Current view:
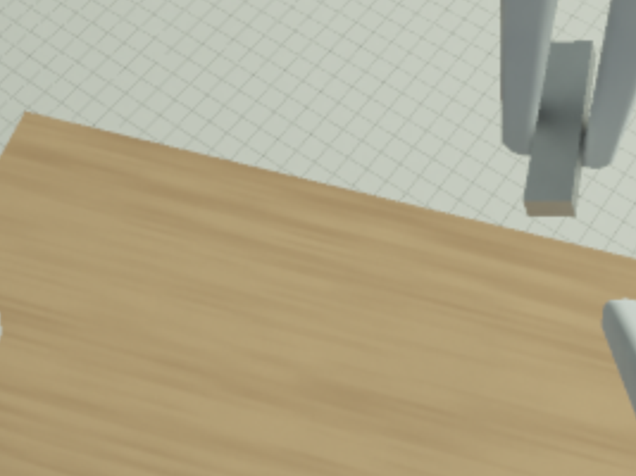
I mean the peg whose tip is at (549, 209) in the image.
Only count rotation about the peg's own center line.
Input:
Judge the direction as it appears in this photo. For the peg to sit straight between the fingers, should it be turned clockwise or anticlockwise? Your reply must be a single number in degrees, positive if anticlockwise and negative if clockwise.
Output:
-16
